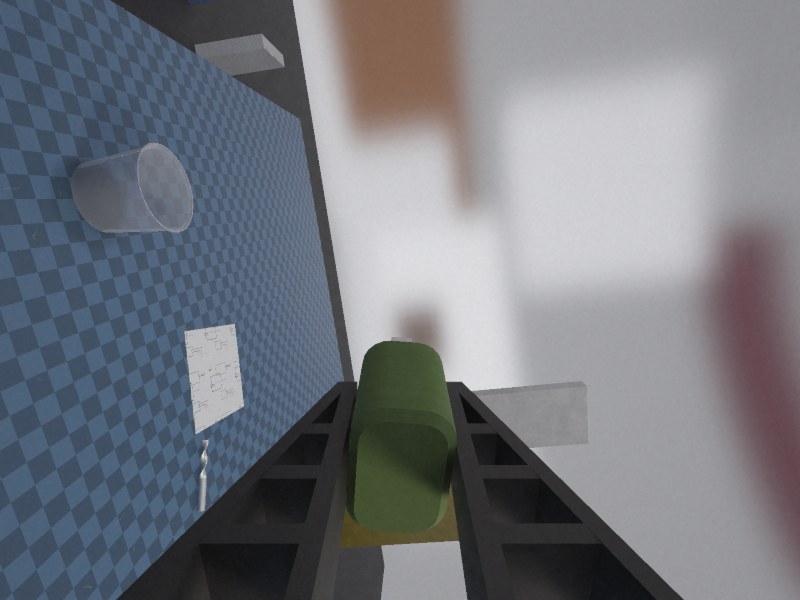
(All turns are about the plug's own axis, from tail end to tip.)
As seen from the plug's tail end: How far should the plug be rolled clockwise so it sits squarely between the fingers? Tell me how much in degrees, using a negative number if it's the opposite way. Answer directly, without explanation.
-4.9
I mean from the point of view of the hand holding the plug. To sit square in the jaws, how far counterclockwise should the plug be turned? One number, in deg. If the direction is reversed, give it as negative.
4.9
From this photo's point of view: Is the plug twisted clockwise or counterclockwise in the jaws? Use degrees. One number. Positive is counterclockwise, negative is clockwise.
-4.9
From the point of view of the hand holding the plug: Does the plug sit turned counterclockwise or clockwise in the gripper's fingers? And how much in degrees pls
Clockwise, 4.9°
